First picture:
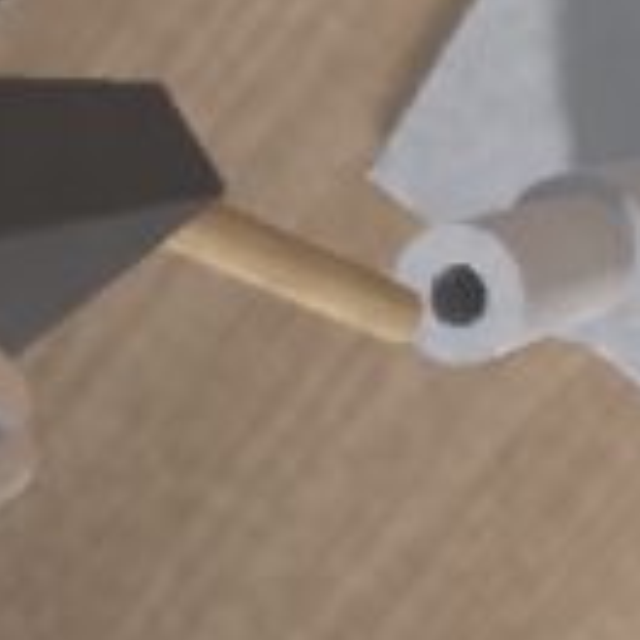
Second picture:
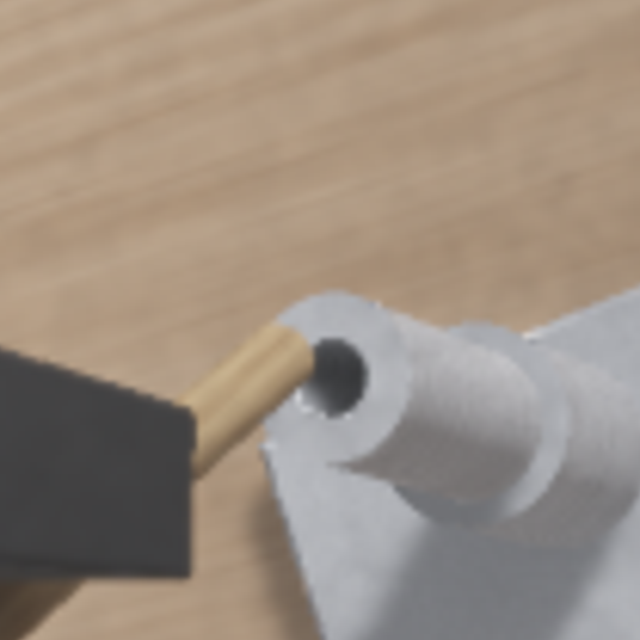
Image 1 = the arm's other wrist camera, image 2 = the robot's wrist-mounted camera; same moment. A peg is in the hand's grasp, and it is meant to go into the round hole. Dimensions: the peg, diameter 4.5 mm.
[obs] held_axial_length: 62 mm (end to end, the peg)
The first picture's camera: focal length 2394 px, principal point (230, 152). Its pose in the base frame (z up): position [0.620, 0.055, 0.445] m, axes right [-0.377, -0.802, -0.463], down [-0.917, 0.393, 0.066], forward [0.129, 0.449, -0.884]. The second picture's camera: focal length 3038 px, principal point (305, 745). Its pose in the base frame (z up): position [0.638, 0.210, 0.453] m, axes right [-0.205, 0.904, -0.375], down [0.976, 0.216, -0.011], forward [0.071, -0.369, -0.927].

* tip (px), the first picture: (399, 315)
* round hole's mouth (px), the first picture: (457, 294)
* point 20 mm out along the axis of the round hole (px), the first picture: (354, 326)
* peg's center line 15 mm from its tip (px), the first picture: (279, 262)
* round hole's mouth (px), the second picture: (330, 378)
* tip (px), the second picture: (280, 358)
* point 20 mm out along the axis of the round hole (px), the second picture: (209, 337)
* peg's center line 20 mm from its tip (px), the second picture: (154, 468)
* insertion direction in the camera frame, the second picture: [0.38, 0.01, 0.93]
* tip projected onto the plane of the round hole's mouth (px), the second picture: (340, 378)
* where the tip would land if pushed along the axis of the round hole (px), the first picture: (451, 298)
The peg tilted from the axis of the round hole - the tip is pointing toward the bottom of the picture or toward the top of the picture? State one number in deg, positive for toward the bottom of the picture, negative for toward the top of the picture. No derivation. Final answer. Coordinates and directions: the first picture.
25
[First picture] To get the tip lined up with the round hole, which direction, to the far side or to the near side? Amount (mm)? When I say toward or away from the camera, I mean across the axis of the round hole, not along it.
0.6 mm to the near side
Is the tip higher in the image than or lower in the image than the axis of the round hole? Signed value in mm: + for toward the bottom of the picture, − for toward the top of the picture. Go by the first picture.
0.2
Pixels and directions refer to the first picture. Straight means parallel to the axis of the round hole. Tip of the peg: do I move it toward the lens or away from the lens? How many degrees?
Away from the lens, 7°
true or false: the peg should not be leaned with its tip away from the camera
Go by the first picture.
false
